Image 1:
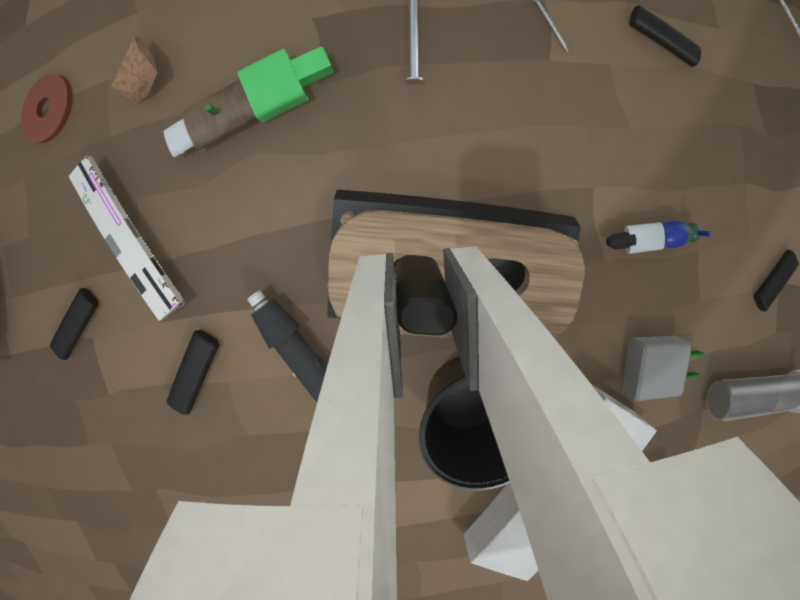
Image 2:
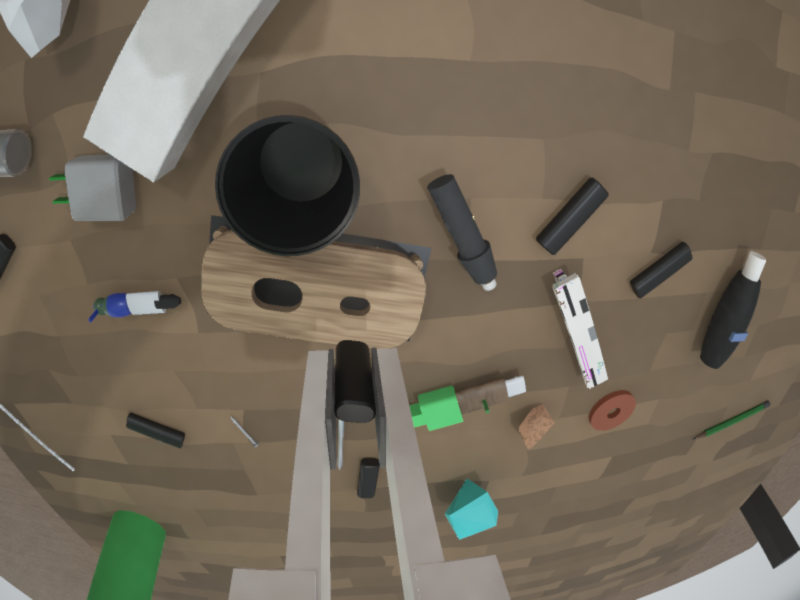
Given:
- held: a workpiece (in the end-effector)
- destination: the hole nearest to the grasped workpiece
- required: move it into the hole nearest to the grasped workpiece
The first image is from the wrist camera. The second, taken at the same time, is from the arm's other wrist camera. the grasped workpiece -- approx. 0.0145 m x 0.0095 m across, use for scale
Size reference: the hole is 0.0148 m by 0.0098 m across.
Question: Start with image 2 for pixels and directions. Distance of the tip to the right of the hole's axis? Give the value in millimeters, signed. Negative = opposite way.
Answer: -2.0

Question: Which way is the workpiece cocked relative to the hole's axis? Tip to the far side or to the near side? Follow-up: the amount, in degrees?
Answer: 0.0°

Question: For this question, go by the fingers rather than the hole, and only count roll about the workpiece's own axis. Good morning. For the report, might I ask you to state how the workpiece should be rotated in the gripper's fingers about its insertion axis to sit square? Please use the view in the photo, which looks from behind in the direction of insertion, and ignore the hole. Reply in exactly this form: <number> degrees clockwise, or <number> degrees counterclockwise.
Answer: 10.2 degrees counterclockwise

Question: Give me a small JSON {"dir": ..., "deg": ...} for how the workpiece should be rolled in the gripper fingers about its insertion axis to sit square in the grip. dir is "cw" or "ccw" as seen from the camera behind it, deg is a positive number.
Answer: {"dir": "ccw", "deg": 10.2}

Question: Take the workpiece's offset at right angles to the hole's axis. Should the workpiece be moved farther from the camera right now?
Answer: No

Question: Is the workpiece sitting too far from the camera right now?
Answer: Yes
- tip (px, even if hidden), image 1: (416, 268)
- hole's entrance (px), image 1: (409, 270)
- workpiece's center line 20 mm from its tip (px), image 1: (420, 286)
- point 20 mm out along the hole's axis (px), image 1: (412, 284)
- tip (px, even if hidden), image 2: (352, 349)
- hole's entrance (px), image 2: (355, 306)
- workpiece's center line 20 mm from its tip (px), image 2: (353, 374)
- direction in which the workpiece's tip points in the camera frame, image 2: [-0.12, -0.40, 0.91]
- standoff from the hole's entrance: 27.2 mm
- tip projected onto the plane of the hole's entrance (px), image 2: (351, 321)
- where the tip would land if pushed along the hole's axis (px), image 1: (413, 250)

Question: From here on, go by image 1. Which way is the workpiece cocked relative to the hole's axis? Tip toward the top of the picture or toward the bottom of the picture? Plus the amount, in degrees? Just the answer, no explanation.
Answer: 0.0°
